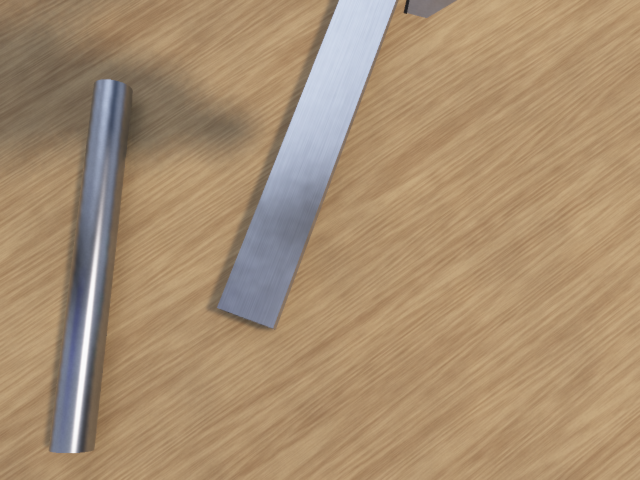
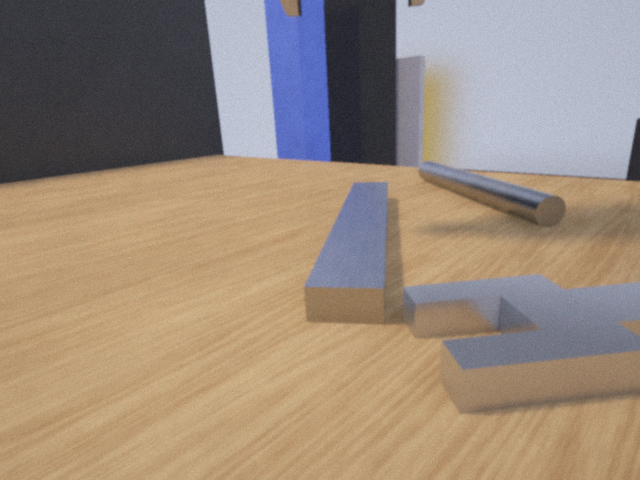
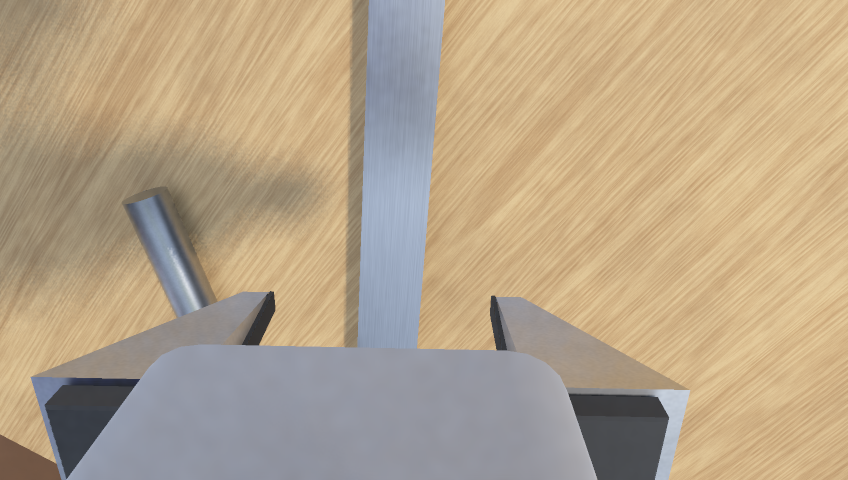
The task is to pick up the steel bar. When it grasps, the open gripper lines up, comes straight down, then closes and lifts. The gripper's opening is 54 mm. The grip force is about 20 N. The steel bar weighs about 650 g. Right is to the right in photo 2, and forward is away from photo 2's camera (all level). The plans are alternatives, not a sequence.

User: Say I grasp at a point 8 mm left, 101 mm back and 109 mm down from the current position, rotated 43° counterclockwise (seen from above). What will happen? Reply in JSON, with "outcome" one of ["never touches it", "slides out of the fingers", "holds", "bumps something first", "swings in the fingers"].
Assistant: {"outcome": "slides out of the fingers"}

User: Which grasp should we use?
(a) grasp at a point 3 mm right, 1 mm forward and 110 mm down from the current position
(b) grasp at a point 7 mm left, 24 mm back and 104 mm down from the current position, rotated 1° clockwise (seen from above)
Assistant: (a)

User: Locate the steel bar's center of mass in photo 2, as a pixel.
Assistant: (362, 224)

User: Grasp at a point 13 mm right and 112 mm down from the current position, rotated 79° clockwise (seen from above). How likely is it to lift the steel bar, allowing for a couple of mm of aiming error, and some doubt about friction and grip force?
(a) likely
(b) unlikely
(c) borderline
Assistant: b

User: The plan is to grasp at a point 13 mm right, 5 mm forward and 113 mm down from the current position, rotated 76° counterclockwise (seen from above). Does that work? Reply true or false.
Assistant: false

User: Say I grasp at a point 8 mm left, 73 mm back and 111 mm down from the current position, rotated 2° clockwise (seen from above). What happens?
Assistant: It swings in the fingers, since they grip too far from its center of mass.

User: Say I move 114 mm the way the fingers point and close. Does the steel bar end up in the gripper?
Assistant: Yes

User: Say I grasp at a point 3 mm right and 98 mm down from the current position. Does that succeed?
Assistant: No.

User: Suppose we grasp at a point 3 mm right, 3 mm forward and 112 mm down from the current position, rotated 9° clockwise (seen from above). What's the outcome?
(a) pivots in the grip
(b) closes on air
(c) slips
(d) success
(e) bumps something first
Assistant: d

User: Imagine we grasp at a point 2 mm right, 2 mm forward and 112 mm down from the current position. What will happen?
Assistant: It's held firmly, and lifts cleanly.
